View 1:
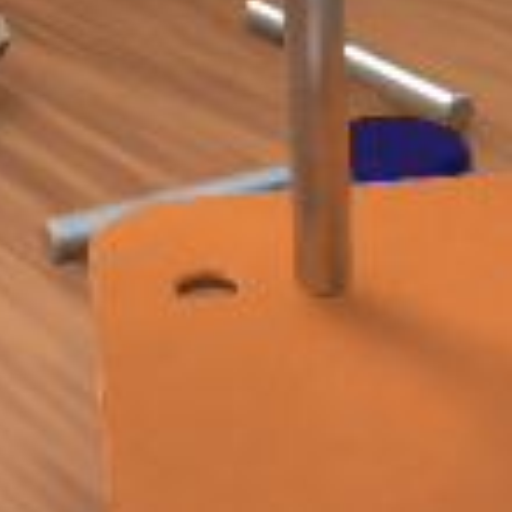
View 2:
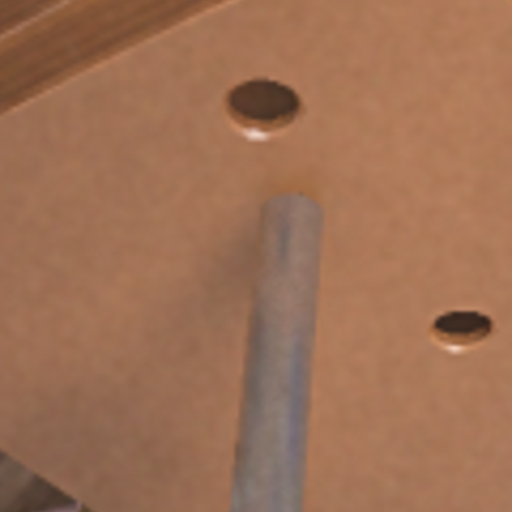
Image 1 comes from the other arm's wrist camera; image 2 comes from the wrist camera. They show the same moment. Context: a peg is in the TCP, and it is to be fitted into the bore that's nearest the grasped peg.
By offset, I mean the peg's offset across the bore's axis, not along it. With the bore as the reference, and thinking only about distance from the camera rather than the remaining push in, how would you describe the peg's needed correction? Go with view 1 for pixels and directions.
Further from the camera
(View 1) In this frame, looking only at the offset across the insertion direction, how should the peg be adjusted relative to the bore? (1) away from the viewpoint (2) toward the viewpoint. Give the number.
1
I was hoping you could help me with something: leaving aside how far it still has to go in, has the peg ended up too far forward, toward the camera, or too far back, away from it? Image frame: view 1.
forward
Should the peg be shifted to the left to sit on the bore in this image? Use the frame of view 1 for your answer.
Yes
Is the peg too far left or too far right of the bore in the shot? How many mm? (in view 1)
Right, 15 mm
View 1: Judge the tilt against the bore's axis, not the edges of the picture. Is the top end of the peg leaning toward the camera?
Yes
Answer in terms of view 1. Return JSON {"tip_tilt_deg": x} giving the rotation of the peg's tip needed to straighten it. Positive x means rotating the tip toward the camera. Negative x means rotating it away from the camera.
{"tip_tilt_deg": 3}
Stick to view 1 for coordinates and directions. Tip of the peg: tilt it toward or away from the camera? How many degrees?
Toward, 3°
